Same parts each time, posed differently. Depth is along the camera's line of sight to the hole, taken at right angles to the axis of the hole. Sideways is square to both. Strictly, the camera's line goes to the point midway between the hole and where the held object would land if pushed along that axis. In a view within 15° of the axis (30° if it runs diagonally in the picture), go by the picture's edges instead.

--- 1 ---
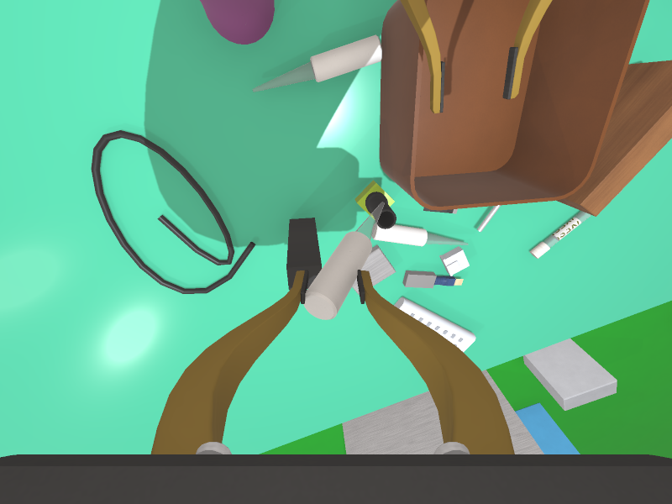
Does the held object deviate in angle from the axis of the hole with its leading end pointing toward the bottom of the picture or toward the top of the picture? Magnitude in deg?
Up, 16.7°

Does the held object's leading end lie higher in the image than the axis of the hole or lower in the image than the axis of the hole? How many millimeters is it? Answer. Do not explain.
Higher, 13.7 mm

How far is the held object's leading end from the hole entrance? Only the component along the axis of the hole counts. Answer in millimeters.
11.8 mm

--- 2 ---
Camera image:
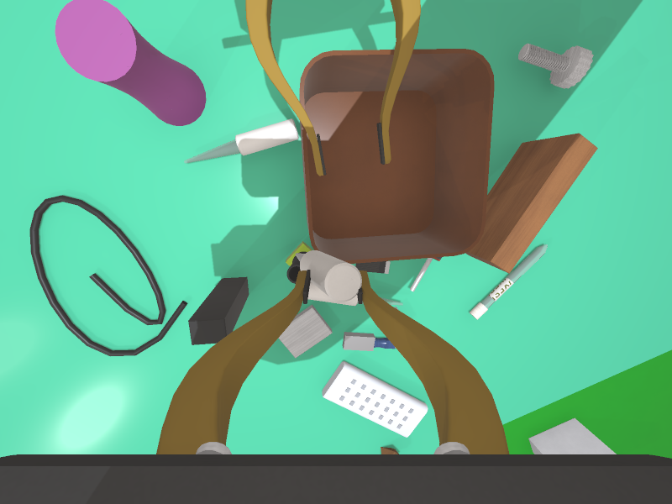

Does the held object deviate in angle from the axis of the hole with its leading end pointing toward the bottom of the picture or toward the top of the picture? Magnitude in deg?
Down, 0.5°

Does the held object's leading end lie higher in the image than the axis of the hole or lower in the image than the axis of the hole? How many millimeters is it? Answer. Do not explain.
Higher, 14.5 mm

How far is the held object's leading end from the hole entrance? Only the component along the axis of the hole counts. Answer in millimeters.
Unclear when looking along the axis: roughly 0 to 12 mm. A look from the side would settle it.

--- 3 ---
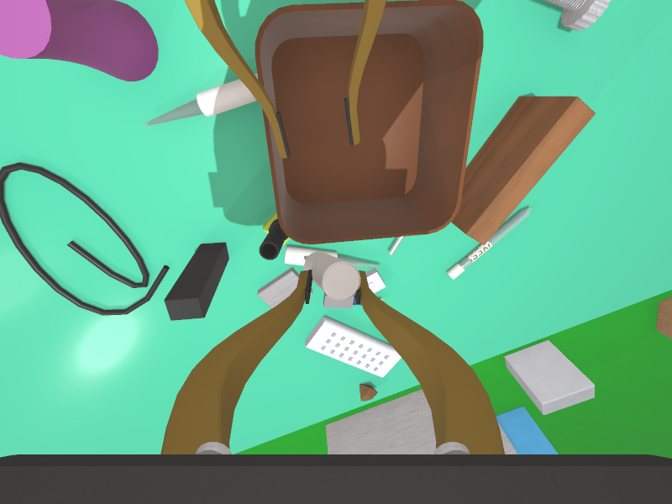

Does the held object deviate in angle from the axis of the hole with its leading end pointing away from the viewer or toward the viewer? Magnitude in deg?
Away, 20.0°

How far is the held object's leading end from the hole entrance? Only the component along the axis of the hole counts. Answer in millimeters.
5.6 mm

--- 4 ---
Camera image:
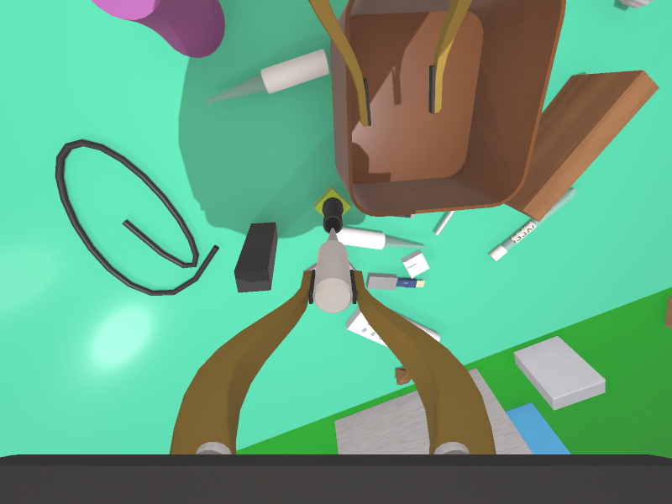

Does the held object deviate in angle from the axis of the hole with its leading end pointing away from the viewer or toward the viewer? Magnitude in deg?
0.0°

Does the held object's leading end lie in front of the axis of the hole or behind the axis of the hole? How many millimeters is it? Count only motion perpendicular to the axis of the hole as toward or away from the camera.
0.0 mm

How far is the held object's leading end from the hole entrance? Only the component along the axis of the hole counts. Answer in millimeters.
Unclear from this far: roughly 0 to 20 mm. A closer look would settle it.

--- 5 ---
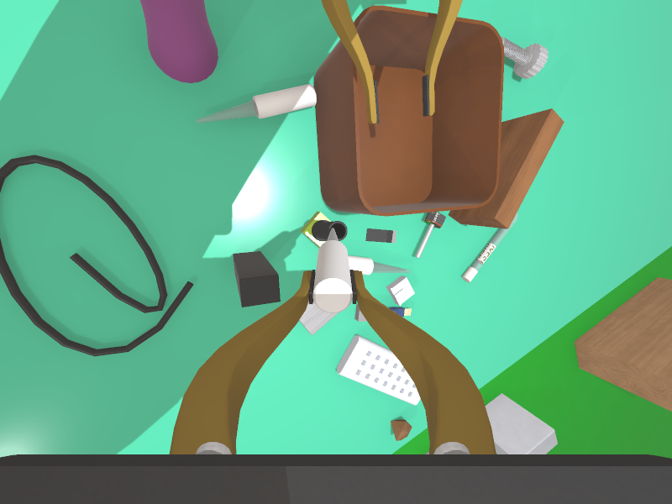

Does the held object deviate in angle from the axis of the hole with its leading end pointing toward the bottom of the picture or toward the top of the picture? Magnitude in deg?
Up, 17.0°

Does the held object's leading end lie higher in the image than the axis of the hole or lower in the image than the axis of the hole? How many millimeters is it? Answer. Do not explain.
Higher, 1.2 mm

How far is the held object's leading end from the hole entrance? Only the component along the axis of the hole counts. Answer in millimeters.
Unclear when looking along the axis: roughly 0 to 11 mm. A look from the side would settle it.

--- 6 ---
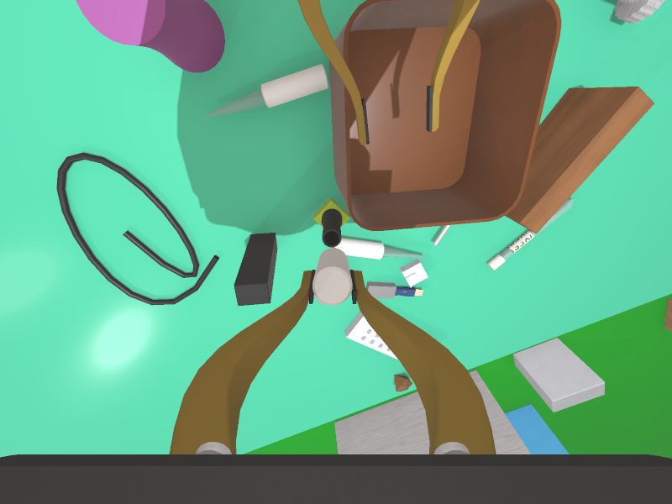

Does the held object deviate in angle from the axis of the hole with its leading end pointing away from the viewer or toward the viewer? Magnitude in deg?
Away, 11.1°

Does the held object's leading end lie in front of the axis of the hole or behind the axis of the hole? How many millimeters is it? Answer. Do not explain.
Behind, 3.9 mm

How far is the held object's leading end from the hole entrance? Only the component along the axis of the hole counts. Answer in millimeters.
10.3 mm
